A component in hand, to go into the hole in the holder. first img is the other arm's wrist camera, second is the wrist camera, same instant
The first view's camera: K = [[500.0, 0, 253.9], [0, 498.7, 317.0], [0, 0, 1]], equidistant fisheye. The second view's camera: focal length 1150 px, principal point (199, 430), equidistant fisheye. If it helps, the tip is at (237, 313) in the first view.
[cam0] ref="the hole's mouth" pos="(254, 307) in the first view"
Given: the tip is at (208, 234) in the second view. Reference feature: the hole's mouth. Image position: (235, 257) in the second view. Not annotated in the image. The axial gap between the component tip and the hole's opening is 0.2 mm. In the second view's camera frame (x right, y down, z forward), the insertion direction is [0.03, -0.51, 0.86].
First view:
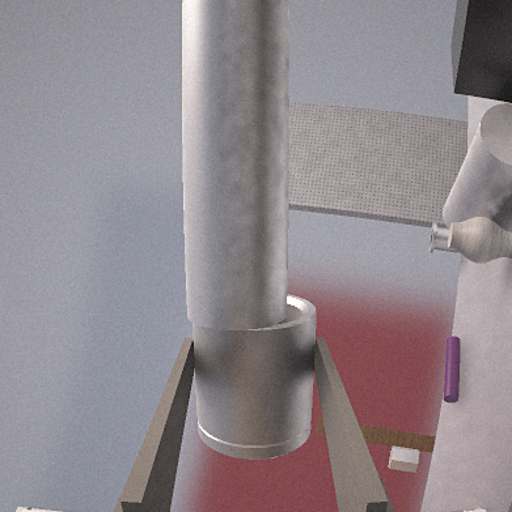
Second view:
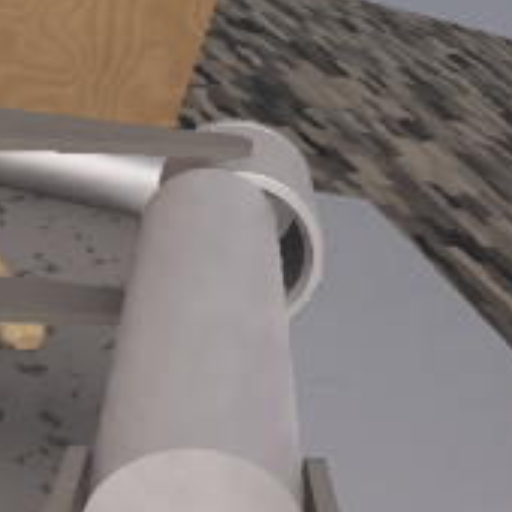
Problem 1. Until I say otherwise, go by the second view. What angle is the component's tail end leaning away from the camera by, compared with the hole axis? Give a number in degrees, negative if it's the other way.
0.0

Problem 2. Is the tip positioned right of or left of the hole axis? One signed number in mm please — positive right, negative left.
-6.0

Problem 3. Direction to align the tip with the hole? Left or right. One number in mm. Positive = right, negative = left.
6.0

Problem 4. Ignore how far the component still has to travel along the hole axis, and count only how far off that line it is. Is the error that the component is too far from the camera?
No
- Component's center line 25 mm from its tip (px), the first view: (236, 231)
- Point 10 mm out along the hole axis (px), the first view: (254, 276)
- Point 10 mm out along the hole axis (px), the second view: (235, 275)
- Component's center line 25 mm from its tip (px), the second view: (206, 279)
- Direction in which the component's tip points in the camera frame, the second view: [0.03, -0.51, 0.86]
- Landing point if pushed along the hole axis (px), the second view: (208, 233)
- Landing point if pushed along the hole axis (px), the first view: (237, 313)
